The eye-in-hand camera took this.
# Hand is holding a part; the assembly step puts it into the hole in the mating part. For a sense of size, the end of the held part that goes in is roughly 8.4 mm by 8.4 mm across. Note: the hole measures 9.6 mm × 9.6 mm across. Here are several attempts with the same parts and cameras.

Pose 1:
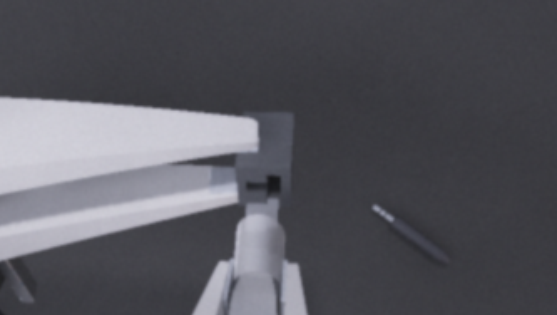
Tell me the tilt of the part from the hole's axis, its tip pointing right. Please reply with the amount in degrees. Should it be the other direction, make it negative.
-1
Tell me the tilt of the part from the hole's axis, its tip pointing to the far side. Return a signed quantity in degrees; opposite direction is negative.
-11
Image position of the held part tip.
(263, 206)
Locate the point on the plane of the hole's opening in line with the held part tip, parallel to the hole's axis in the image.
(264, 187)
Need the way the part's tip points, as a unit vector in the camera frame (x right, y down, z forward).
[0.02, -0.88, 0.47]

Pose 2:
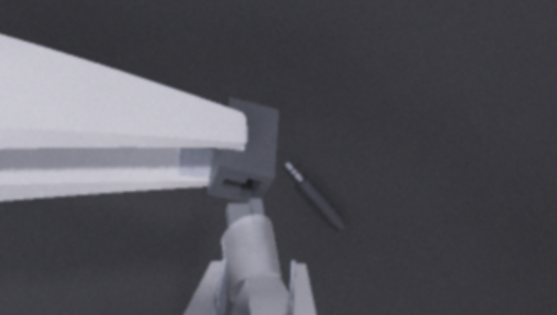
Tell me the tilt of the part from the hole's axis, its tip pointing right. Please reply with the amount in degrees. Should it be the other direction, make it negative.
-12
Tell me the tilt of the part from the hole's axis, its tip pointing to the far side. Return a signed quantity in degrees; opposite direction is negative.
-1
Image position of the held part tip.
(242, 206)
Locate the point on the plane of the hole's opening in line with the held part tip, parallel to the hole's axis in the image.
(243, 184)
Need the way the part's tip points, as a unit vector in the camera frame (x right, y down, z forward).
[-0.19, -0.89, 0.42]

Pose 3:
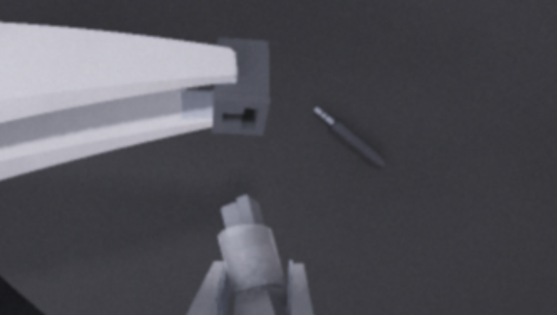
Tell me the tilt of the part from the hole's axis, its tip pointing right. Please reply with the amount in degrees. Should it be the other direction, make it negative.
-14
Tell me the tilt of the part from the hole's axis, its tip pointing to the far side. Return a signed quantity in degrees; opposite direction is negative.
-9
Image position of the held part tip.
(237, 203)
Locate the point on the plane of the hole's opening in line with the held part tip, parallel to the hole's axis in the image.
(238, 122)
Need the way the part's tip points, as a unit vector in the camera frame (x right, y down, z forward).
[-0.27, -0.94, 0.22]

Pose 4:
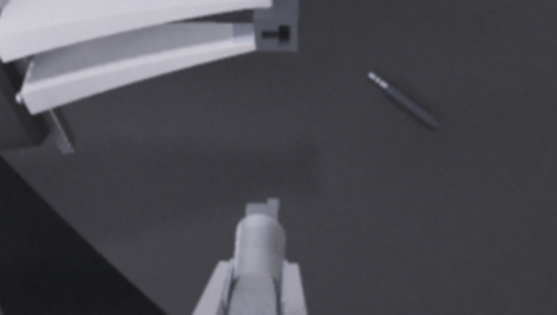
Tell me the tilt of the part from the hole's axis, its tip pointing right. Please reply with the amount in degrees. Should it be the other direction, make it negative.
0
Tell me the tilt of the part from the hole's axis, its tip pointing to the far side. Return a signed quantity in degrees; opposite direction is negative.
0
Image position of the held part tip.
(263, 206)
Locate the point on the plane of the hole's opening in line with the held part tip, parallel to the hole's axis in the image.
(275, 35)
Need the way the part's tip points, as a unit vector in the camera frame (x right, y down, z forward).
[0.02, -0.88, 0.47]
